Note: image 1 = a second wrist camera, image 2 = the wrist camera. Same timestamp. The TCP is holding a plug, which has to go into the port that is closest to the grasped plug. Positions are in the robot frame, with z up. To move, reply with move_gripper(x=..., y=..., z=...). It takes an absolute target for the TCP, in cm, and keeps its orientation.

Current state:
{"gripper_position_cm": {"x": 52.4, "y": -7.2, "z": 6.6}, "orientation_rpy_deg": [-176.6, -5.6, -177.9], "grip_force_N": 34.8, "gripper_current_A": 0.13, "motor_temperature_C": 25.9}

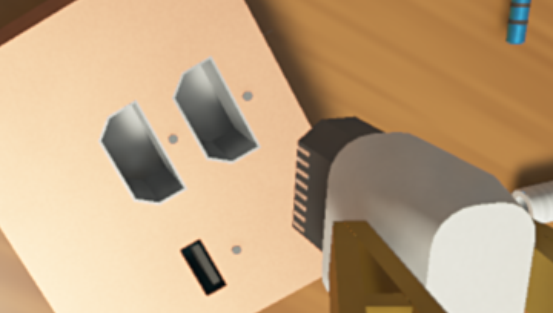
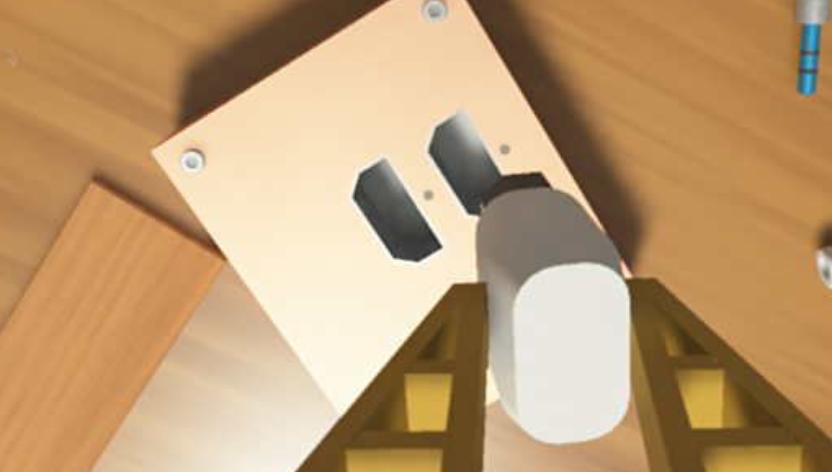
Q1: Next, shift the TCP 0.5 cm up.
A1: move_gripper(x=52.4, y=-7.2, z=7.1)

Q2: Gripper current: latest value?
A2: 0.13 A
